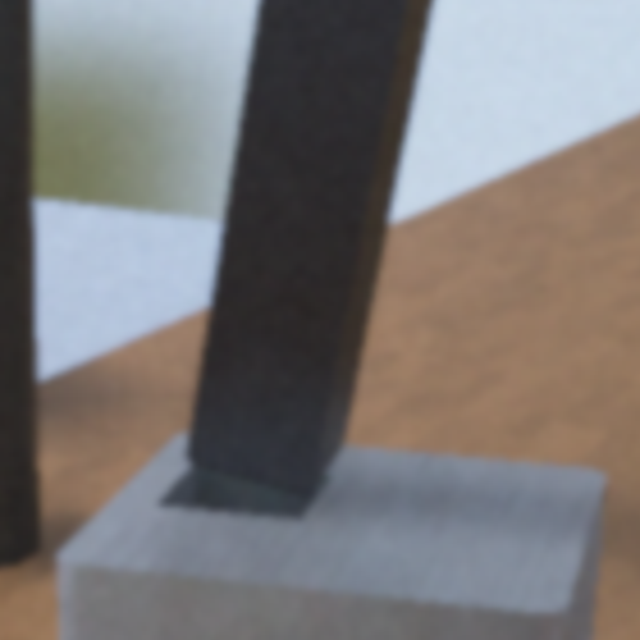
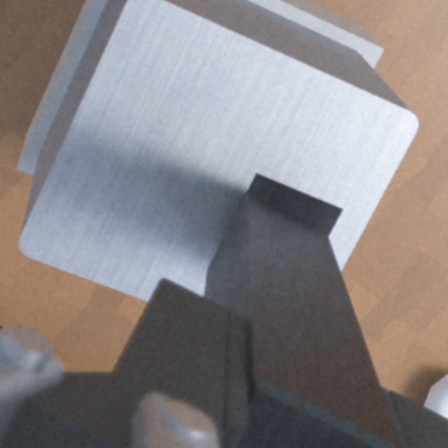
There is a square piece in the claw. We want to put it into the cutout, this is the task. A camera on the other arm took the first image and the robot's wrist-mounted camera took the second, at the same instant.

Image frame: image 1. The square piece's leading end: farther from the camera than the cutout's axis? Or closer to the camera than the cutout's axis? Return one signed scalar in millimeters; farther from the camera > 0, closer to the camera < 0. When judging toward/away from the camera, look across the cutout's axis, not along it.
+2.2
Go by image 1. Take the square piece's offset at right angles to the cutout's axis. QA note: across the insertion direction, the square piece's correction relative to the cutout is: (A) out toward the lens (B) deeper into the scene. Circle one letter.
A
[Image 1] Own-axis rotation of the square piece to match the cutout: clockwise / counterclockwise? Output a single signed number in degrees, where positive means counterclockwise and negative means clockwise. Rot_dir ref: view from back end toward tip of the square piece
+2.2
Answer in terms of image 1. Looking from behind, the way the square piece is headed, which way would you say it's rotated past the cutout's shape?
Clockwise.
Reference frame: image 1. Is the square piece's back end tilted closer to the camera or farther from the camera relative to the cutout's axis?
Closer
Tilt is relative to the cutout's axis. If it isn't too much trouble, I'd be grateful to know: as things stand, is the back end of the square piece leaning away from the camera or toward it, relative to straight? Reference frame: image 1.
Toward
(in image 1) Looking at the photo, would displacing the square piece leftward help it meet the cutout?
Yes
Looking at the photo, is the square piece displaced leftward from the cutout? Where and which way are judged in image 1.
No
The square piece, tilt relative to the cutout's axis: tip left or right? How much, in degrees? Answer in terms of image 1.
Left, 8.3°
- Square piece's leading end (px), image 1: x=265, y=457
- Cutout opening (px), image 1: x=245, y=489
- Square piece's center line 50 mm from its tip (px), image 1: x=328, y=113
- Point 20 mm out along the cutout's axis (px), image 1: x=248, y=351
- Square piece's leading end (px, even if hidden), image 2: x=266, y=249
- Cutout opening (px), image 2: x=278, y=233
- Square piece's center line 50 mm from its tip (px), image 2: x=274, y=328
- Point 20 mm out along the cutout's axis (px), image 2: x=293, y=275
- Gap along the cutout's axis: 4.2 mm
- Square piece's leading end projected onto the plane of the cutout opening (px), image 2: x=264, y=240
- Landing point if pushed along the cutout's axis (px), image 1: x=265, y=485
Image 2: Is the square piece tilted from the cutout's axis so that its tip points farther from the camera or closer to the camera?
Farther
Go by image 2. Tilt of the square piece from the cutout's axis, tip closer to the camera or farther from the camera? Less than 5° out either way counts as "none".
Farther
